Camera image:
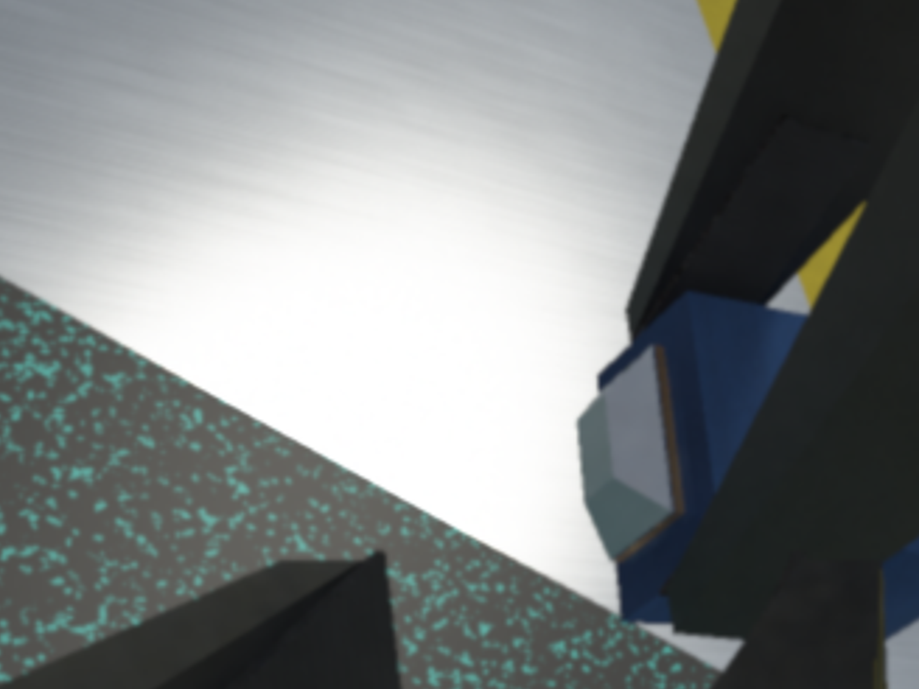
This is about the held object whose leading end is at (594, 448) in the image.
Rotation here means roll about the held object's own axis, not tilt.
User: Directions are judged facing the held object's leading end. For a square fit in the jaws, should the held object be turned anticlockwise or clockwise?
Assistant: anticlockwise

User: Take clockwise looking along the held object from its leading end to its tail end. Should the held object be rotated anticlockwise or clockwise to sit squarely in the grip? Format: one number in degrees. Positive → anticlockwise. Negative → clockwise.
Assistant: 13

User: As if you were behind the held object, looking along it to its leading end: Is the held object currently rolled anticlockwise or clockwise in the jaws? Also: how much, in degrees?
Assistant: anticlockwise, 13°
